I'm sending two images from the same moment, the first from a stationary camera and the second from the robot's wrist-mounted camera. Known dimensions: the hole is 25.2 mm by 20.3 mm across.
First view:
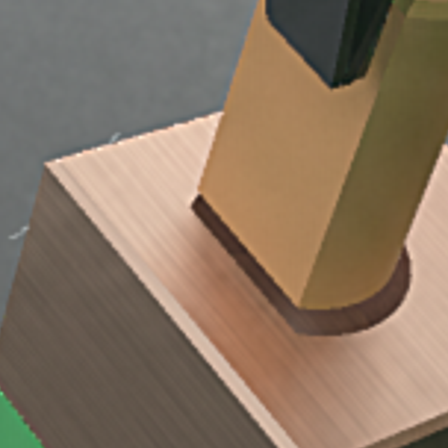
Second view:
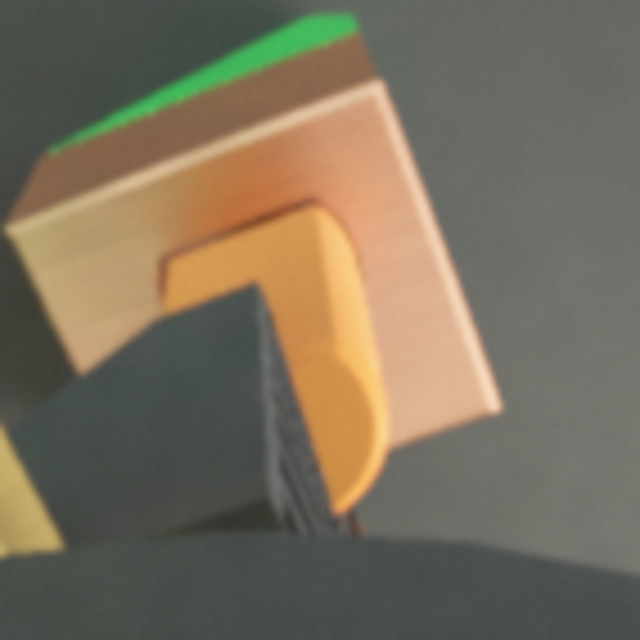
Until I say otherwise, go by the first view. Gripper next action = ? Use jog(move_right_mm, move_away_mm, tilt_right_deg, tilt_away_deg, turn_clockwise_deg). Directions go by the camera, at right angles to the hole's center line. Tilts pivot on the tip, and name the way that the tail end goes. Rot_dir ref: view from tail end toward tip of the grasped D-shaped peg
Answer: jog(1.1, 0.1, 0, 0, 0)
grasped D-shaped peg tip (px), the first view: [292, 239]
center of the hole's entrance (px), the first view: [299, 249]
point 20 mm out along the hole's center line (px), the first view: [349, 113]
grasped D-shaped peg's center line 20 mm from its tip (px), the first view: [341, 101]
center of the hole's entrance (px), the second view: [259, 281]
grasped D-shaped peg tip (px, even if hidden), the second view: [262, 277]
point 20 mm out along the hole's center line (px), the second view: [260, 345]
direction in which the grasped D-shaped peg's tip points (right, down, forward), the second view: [0.01, -0.46, 0.89]
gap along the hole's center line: 1.2 mm
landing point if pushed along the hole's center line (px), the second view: [262, 273]
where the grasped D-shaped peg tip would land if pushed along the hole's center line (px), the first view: [289, 246]
